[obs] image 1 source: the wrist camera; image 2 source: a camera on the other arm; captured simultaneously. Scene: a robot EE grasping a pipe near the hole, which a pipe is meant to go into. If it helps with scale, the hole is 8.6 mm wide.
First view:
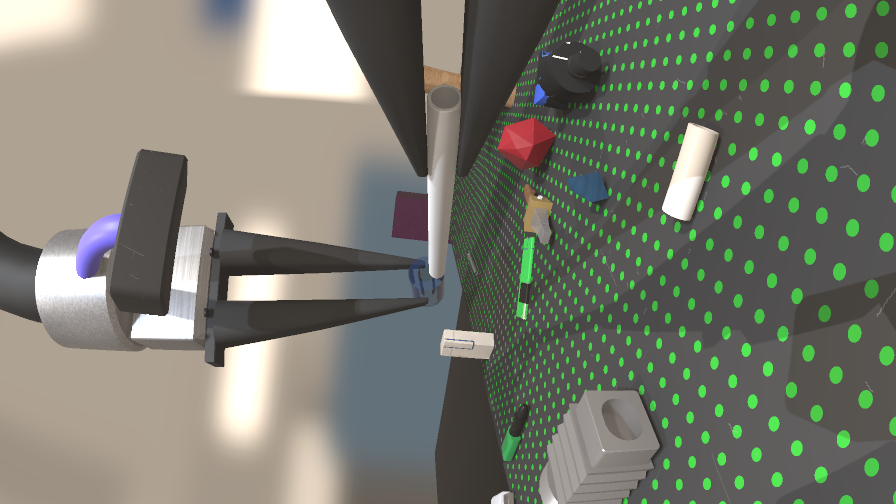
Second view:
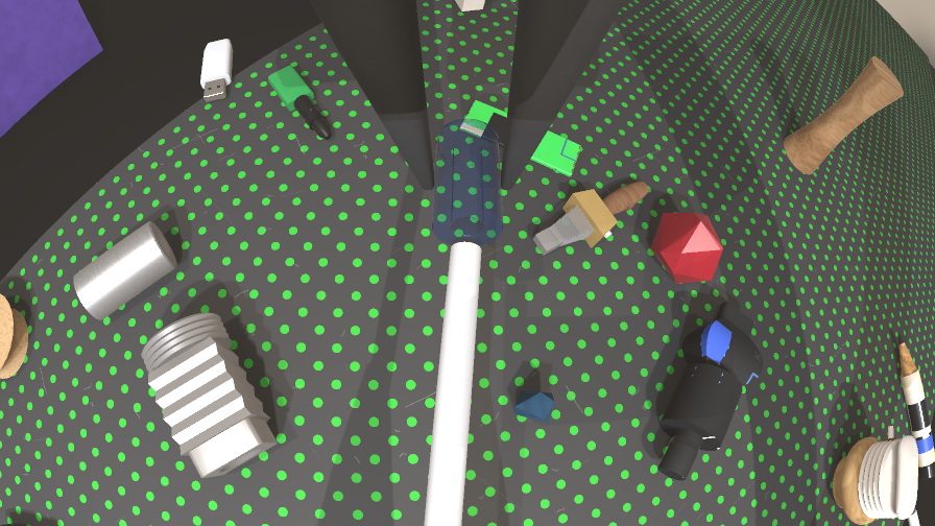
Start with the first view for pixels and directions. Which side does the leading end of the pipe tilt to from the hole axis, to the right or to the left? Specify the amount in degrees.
Left, 1 degree
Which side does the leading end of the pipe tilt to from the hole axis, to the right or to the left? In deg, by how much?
Left, 1 degree
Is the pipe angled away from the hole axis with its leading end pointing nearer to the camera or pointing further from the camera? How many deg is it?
Further, 4 degrees
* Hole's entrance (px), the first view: [426, 273]
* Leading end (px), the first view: [436, 270]
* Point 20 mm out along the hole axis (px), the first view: [424, 258]
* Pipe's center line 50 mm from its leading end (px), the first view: [438, 235]
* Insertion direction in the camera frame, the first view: [-0.01, 0.39, 0.92]
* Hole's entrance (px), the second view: [467, 228]
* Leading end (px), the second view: [466, 249]
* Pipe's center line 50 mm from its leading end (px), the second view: [449, 441]
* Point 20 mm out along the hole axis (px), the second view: [467, 298]
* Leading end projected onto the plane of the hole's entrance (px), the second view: [466, 239]
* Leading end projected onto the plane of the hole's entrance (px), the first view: [437, 272]
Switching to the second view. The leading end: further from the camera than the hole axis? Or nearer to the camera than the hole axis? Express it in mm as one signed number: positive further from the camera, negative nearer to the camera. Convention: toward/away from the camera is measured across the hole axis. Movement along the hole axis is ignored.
5.5
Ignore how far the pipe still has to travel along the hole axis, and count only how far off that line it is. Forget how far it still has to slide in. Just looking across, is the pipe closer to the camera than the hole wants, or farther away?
farther away
